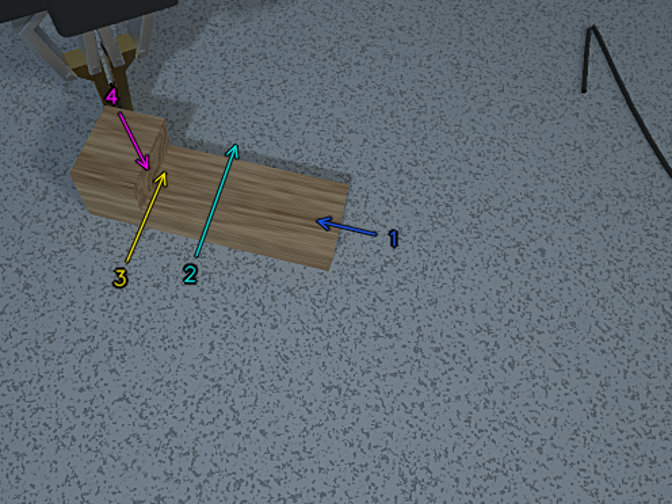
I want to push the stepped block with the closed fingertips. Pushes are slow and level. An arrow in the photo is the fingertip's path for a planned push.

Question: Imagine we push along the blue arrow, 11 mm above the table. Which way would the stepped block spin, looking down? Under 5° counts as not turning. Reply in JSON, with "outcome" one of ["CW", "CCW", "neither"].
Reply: {"outcome": "neither"}

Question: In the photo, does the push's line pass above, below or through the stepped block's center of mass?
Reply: Through it

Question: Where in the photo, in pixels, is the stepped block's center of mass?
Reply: (195, 189)

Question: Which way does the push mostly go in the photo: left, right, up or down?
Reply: left

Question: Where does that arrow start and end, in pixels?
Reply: From (375, 234) to (318, 221)
